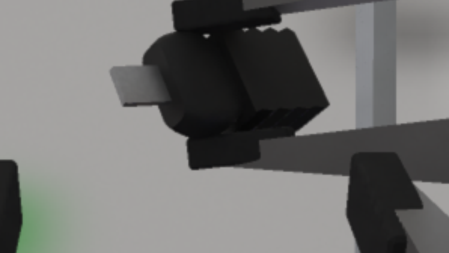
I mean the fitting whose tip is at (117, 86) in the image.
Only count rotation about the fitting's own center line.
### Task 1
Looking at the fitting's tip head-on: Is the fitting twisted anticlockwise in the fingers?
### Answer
yes
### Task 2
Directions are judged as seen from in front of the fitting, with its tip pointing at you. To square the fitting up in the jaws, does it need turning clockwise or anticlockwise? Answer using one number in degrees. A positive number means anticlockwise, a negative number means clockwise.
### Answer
-24
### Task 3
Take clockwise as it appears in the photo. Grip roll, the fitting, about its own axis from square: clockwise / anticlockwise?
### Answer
anticlockwise
